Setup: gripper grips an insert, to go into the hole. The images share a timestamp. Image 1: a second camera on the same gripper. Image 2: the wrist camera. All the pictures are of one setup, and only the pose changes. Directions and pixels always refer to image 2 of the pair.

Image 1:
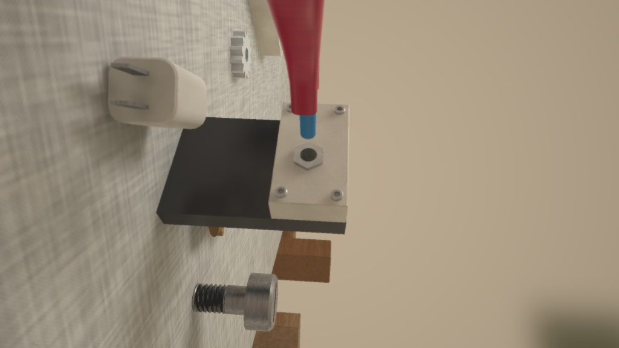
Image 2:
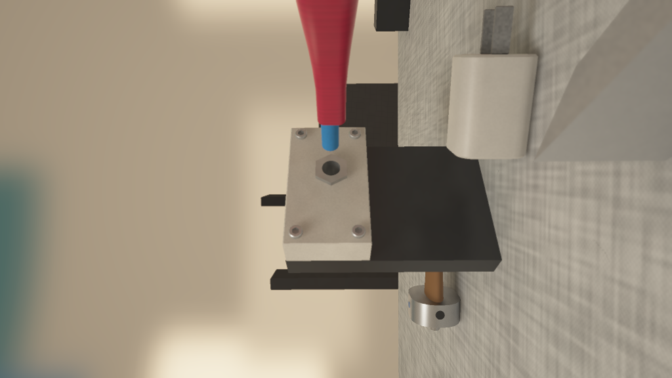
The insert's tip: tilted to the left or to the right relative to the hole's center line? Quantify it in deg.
0 deg

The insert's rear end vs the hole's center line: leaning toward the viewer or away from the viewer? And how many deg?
0 deg

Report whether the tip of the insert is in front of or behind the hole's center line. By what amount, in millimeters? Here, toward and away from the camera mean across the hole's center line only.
0.0 mm

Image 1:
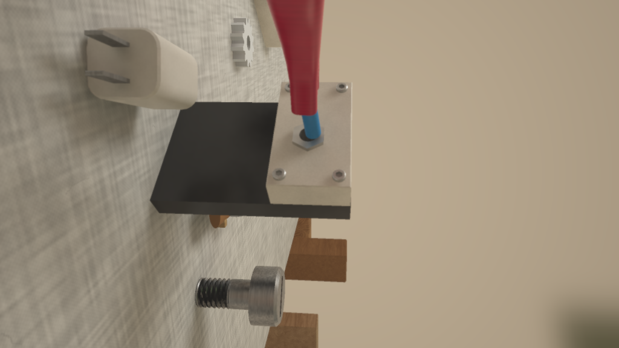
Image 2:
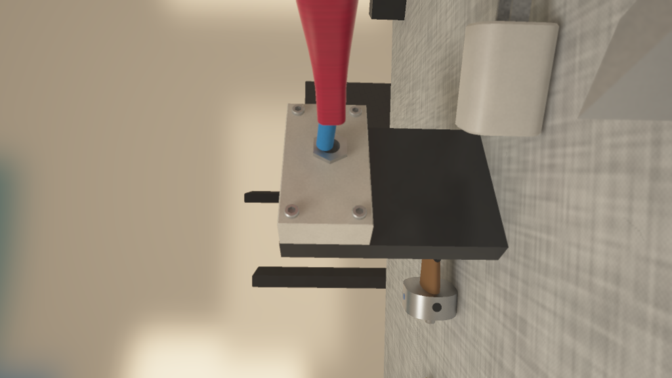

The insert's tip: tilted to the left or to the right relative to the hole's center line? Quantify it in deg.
4 deg left

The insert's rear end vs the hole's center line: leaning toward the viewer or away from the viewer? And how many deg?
0 deg

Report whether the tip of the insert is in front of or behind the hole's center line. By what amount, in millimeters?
0.2 mm in front

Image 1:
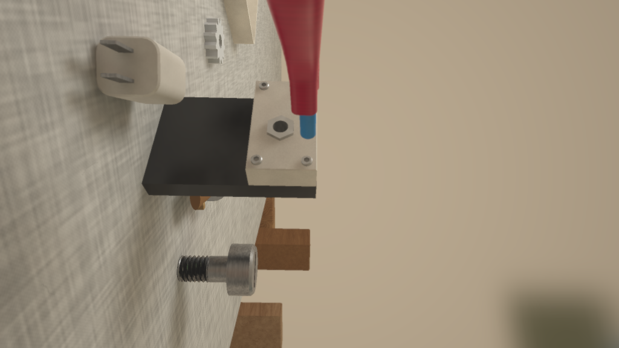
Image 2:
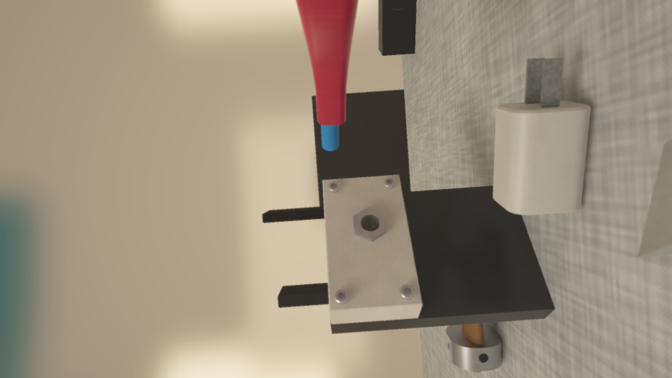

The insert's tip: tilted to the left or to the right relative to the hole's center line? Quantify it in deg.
2 deg left

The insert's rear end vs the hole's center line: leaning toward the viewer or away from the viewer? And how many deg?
1 deg toward

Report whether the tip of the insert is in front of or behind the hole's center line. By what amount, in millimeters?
24.5 mm behind

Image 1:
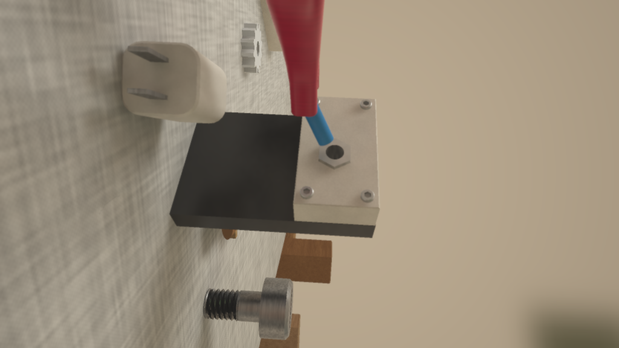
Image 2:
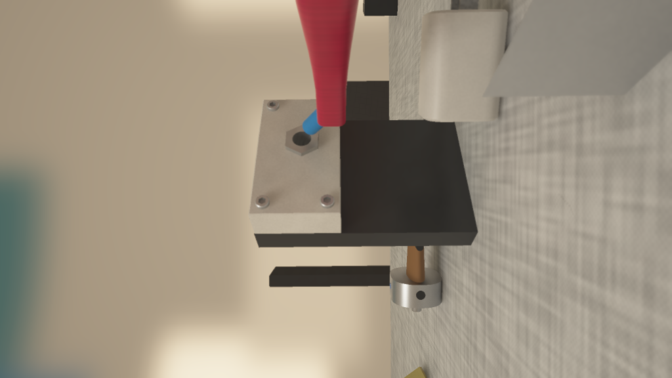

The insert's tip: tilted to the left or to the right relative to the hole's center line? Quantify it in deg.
23 deg left

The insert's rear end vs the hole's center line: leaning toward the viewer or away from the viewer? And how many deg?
24 deg toward

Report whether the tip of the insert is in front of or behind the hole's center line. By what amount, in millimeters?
0.6 mm in front

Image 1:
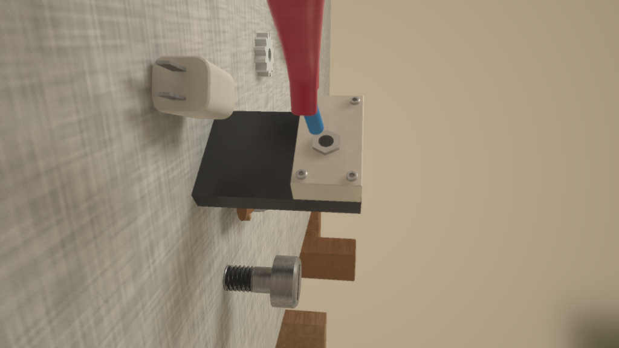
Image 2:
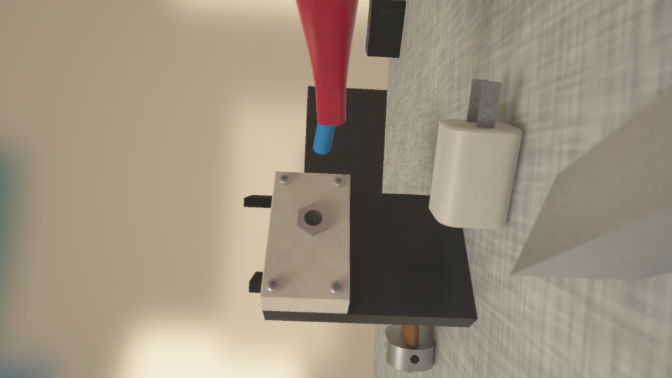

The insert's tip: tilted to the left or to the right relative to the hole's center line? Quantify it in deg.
7 deg left

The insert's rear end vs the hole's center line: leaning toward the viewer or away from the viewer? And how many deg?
7 deg away

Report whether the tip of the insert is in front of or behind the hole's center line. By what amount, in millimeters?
17.0 mm behind

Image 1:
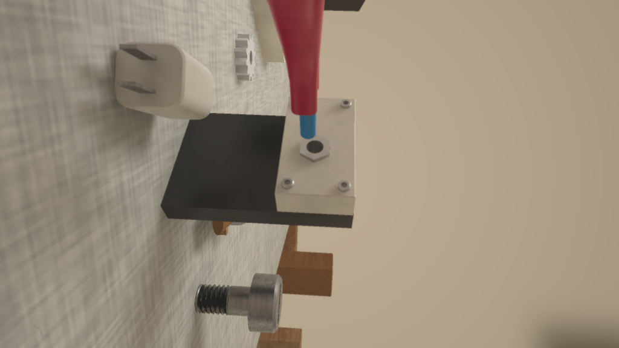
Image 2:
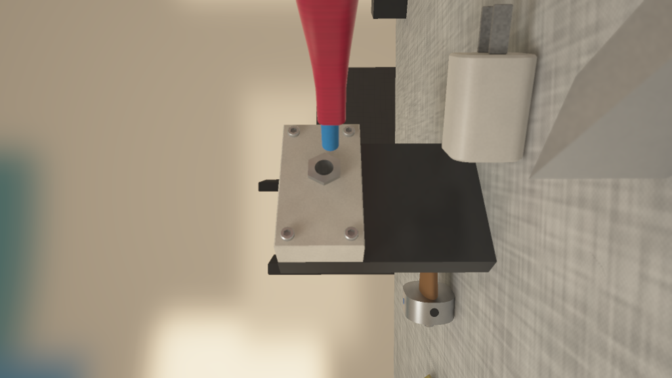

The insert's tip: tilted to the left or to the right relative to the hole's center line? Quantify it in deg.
0 deg

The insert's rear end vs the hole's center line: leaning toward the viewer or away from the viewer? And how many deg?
2 deg away

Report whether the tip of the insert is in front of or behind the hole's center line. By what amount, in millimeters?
2.8 mm behind
